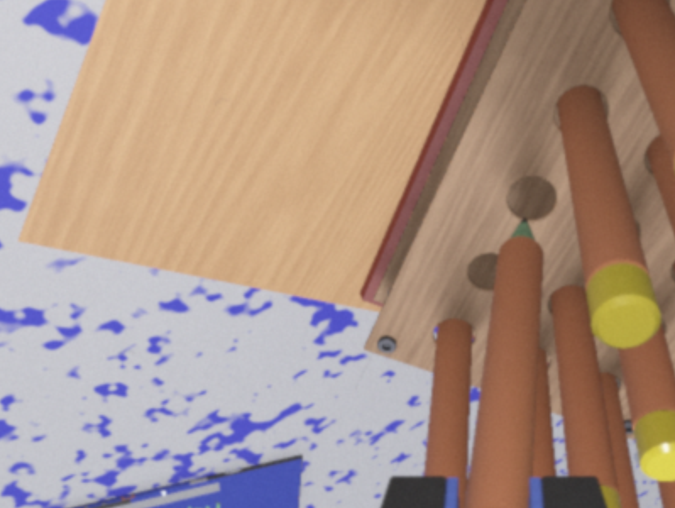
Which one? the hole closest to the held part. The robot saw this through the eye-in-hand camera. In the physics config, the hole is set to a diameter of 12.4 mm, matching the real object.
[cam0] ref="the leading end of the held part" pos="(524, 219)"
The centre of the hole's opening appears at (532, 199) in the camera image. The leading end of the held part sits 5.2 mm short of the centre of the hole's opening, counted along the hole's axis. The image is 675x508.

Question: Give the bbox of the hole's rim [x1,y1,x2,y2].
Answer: [507, 177, 556, 221]
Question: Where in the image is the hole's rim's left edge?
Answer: (507, 201)
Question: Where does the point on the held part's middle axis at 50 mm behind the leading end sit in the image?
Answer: (512, 353)
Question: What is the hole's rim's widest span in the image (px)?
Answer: 50 px
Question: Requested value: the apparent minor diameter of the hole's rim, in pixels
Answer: 44 px
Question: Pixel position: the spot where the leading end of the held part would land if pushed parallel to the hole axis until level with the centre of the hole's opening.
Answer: (523, 208)
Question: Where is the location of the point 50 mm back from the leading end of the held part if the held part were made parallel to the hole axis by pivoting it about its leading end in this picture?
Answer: (532, 354)
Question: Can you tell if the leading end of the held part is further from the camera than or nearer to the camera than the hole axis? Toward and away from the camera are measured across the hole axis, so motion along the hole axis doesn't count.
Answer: Further
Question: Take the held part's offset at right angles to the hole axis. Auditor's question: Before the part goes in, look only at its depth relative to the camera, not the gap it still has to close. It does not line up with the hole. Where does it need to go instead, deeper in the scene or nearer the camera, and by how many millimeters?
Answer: Nearer the camera, 2 mm
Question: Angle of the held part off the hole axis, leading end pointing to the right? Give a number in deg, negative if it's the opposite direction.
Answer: 4.6
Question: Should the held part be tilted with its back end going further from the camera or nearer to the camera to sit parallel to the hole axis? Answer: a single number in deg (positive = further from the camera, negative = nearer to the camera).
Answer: 0.5
